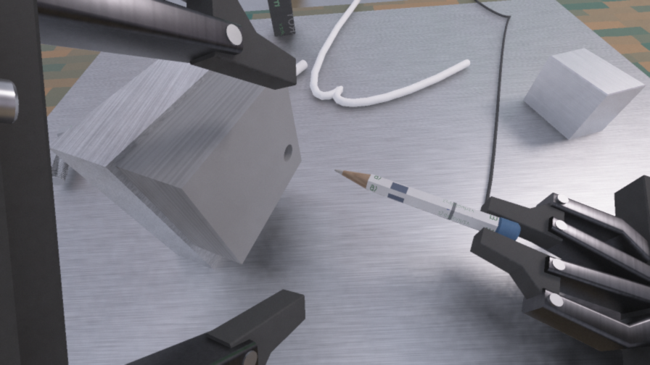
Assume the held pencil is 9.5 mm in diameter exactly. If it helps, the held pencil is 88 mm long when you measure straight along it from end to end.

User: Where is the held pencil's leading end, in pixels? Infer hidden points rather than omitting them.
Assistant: [334, 169]
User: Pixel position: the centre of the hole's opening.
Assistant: [288, 153]
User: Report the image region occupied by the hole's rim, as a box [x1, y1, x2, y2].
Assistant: [283, 144, 292, 161]
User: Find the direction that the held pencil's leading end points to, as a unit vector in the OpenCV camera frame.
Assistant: [-0.89, -0.33, 0.31]
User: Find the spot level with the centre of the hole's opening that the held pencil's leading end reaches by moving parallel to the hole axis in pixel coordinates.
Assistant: [289, 157]
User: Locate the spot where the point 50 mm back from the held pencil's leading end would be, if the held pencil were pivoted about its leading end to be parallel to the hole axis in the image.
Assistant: [430, 195]
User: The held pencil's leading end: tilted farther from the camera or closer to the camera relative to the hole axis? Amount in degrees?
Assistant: farther, 3°
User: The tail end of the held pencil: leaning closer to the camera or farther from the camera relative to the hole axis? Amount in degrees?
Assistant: closer, 3°
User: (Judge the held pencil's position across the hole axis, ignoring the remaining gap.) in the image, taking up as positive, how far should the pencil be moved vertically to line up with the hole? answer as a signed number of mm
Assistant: +2.2 mm
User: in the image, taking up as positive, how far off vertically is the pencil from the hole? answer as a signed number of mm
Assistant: -2.2 mm
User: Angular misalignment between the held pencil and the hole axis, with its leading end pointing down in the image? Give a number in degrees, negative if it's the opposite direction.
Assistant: -4
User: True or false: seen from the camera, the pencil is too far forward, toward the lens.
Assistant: False
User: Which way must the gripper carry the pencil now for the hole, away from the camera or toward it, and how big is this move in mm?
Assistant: Toward the camera, 3.2 mm.
